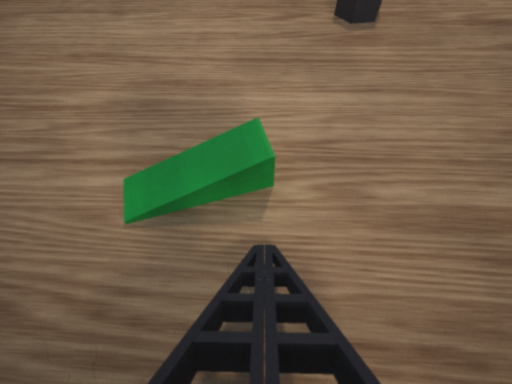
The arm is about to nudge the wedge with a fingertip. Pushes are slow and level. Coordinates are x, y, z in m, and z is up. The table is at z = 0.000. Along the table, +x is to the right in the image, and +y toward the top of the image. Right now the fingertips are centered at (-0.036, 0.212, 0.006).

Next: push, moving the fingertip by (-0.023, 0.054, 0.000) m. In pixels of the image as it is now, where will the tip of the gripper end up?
(223, 159)

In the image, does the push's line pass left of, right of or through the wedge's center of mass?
Right of it

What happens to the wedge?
It slides, and turns counterclockwise by about 20° (seen from above).
